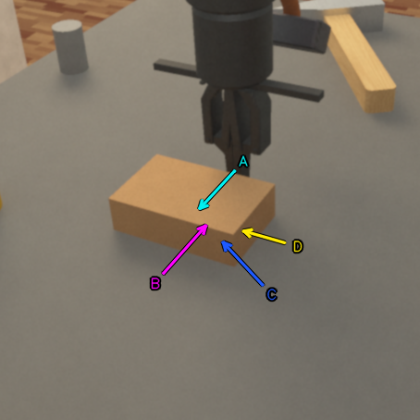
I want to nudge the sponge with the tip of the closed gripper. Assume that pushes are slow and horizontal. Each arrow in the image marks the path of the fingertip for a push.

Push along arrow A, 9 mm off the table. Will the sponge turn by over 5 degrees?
No
